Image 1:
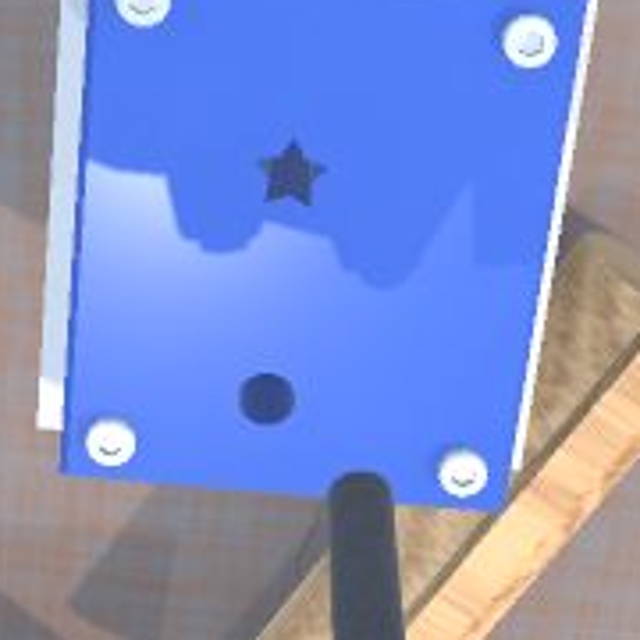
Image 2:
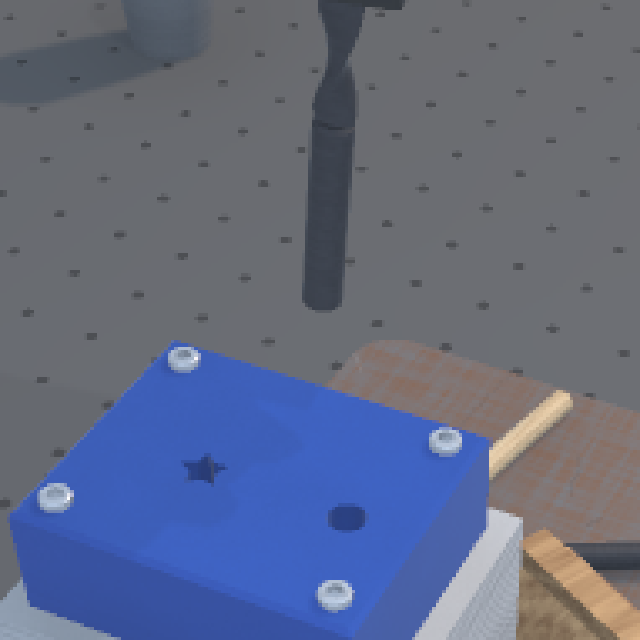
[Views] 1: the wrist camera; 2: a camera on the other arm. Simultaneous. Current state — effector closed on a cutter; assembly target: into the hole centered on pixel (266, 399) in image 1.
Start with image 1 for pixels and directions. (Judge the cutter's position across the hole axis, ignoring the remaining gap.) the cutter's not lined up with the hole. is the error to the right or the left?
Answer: to the right
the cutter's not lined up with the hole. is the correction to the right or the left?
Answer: to the left
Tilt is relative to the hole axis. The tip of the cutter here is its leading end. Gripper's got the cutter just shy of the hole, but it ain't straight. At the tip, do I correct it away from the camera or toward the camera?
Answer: Away
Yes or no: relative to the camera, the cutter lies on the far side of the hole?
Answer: No
